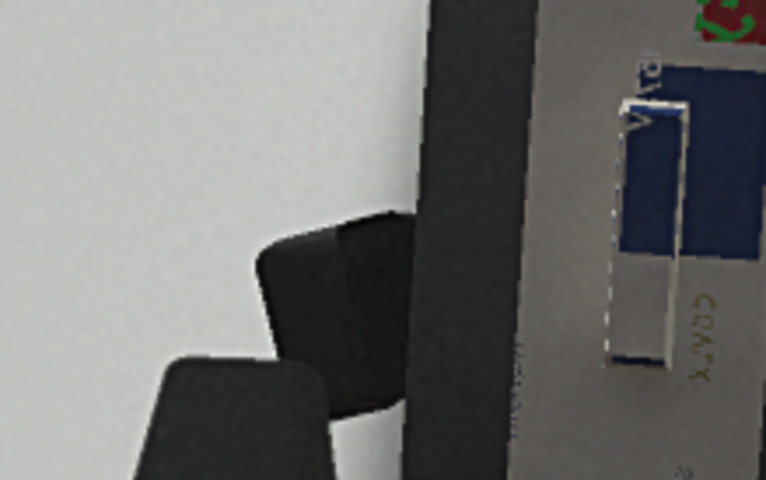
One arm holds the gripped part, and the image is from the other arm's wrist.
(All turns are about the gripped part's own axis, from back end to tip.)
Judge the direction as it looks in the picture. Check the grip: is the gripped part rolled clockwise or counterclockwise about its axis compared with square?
clockwise
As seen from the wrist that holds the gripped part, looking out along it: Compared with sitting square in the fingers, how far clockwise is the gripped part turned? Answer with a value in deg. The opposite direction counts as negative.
-18
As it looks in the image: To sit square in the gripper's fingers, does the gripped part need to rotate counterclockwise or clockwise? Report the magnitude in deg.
18 degrees counterclockwise
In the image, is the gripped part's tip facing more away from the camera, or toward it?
toward
